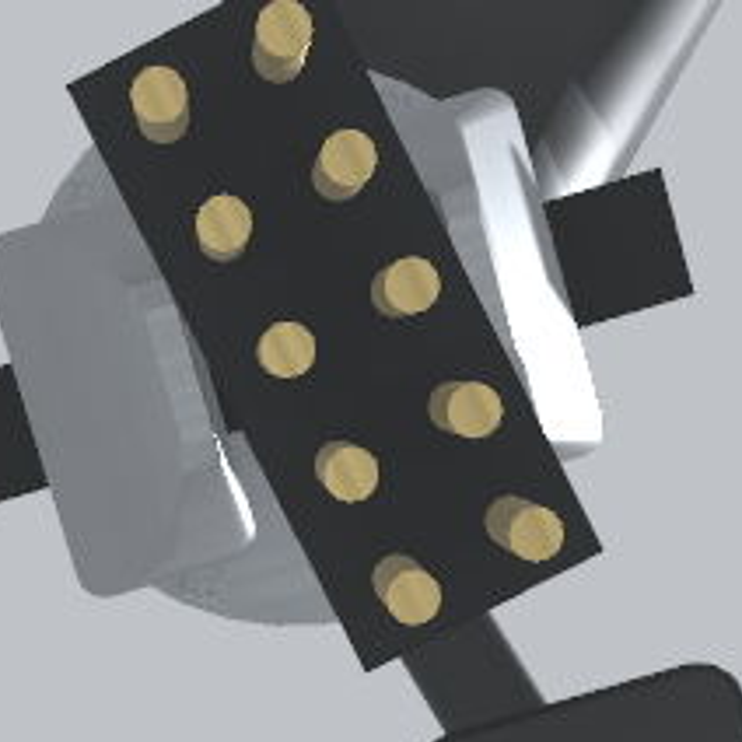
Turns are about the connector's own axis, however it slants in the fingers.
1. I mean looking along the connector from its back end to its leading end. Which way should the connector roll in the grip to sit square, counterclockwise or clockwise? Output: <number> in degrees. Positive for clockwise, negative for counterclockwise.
-10.7
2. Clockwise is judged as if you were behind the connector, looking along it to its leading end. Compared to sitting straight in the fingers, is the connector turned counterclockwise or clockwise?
clockwise
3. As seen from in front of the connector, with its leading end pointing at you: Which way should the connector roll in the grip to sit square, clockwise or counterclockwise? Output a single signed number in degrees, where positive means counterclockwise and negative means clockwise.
-10.7
